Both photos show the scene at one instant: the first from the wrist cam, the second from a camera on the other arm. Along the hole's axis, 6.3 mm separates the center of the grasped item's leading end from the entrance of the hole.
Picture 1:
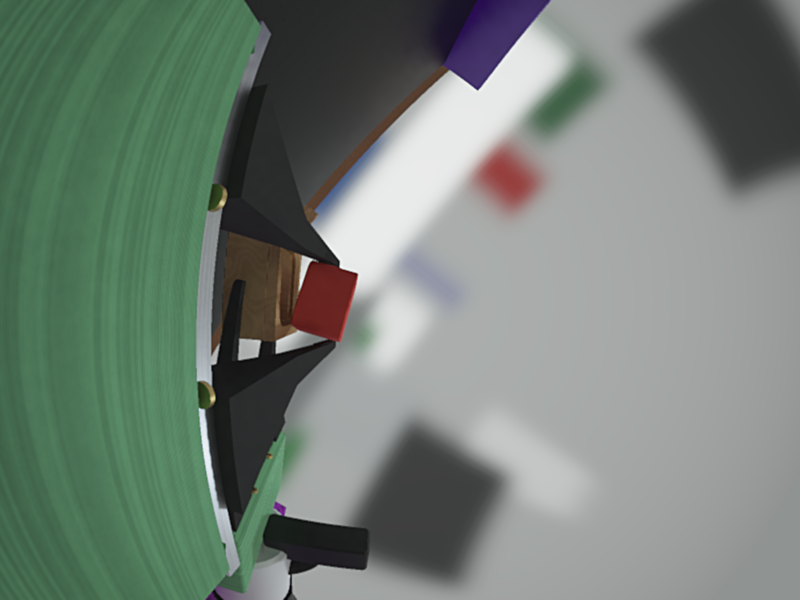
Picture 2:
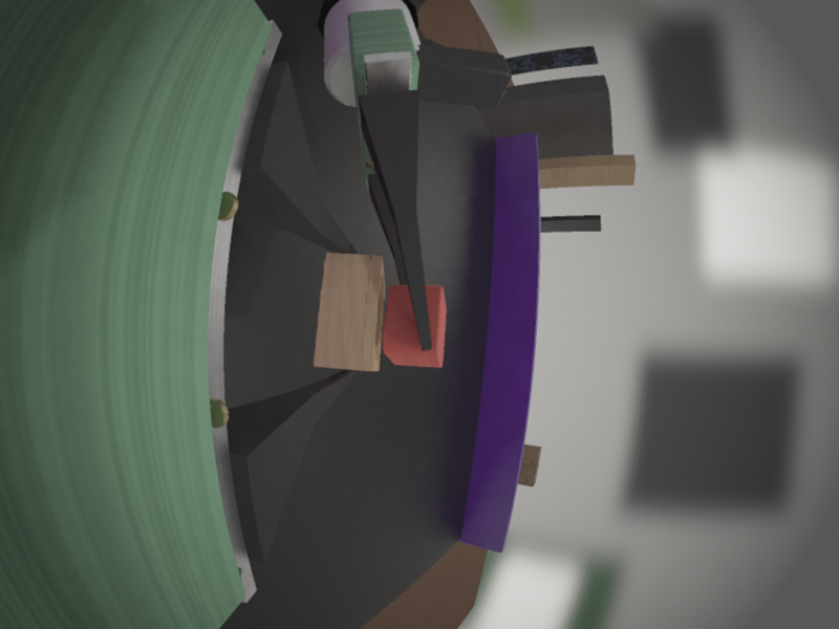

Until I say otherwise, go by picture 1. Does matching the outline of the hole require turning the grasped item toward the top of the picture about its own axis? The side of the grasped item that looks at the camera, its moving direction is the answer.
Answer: no

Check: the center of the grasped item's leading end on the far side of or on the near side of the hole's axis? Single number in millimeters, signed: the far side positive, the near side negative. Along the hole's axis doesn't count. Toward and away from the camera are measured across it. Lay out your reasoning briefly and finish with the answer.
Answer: Picture 1: leading end at (303, 296), hole at (290, 285)
Picture 2: leading end at (392, 326), hole at (379, 320)
Let g be the gap along the axis, d the offset away from picture 1's camera, and s the offset downward in picture 1
s ≈ 5.0 mm
In picture 1 it looks 6.7 mm out along the axis: 0.98 g + 0.22 d = 6.7
In picture 2 it looks 2.1 mm across the axis (down is positive): 0.99 d - 0.11 s = 2.1
Solving: g = 6.2 mm, d = 2.7 mm
So: 2.7

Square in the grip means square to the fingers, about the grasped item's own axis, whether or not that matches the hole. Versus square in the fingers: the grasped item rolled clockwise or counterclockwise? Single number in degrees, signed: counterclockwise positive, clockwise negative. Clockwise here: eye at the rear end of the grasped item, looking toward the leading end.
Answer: -11

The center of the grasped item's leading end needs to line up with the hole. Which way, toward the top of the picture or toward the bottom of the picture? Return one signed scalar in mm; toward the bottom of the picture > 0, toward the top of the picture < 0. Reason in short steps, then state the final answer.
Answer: Leading end at (303, 296), hole at (290, 285)
Gap along the axis ≈ 6.3 mm
Pushed straight in, it lands at (291, 296)
Its miss has a component of 10.7 px toward the bottom of the picture
Scale that way ≈ 2.13 px/mm
Offset = 10.7 / 2.13 = 5.0 mm
So: -5.0
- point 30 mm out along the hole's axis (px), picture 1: (353, 288)
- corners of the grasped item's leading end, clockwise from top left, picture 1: (310, 258), (315, 276), (298, 330), (289, 322)
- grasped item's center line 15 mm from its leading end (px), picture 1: (333, 305)
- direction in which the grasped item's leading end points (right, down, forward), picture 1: [-0.95, -0.27, -0.12]
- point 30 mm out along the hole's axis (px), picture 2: (443, 325)
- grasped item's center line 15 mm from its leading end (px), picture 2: (425, 327)
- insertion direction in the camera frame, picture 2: [-1.00, -0.07, -0.06]
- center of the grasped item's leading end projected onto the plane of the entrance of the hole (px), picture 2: (378, 325)

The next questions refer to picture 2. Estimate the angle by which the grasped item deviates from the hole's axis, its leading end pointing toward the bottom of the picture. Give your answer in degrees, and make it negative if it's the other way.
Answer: 1
